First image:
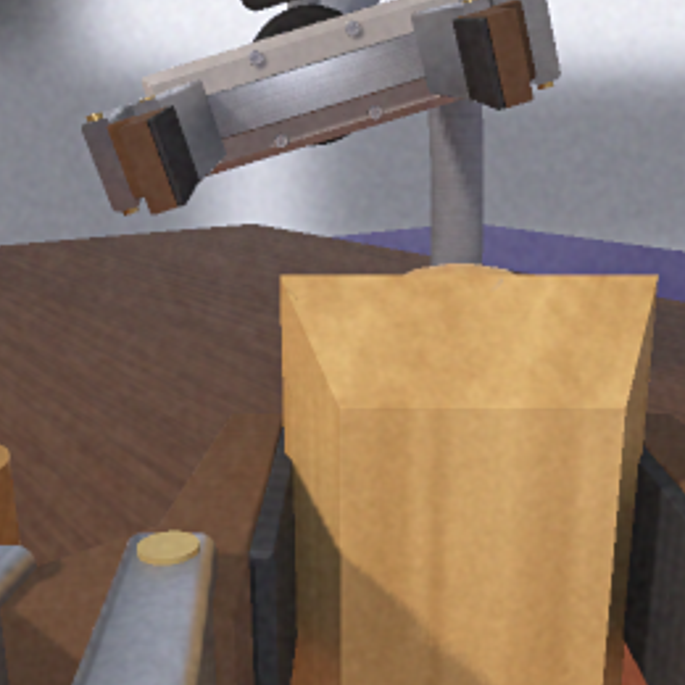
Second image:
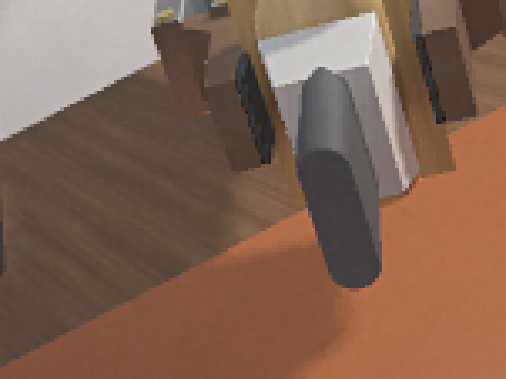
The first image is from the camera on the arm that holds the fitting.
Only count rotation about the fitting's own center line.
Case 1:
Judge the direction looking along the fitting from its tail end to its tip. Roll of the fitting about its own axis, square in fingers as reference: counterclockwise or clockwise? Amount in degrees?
0°
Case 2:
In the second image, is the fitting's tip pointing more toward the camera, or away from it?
toward
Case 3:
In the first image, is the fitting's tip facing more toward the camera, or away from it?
away
